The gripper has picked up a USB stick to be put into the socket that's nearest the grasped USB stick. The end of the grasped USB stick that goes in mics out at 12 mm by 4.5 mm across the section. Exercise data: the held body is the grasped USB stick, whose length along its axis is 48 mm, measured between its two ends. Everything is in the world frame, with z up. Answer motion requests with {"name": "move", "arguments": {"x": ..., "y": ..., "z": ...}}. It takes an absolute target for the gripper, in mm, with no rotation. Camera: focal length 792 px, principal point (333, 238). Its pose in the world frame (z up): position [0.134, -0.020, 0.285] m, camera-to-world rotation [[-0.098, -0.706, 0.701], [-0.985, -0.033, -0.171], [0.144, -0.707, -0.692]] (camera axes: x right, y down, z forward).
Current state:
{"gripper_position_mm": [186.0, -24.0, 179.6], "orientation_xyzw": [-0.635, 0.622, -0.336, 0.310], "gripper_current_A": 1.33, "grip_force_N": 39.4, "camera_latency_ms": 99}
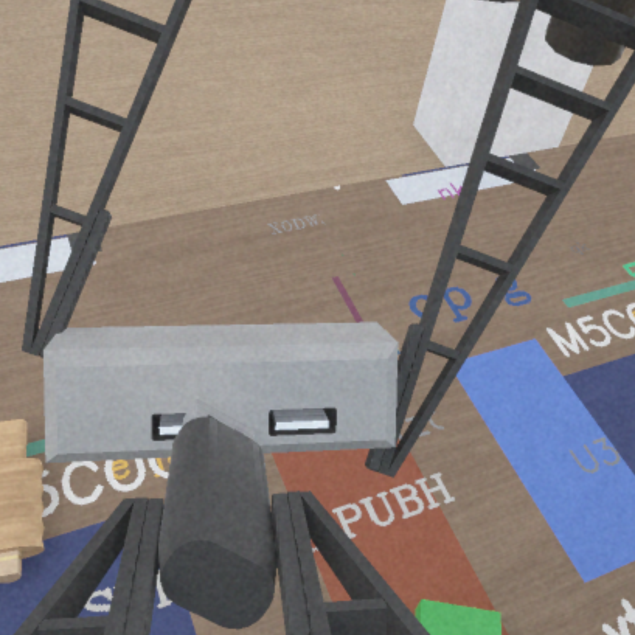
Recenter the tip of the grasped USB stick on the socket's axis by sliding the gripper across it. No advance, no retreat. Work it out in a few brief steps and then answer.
Now at [186.0, -24.0, 179.6]
Move by [-0.3, 5.5, -0.3]
x: 186.0 - 0.3 = 185.7
y: -24.0 + 5.5 = -18.5
z: 179.6 - 0.3 = 179.3
Answer: {"name": "move", "arguments": {"x": 185.7, "y": -18.5, "z": 179.3}}
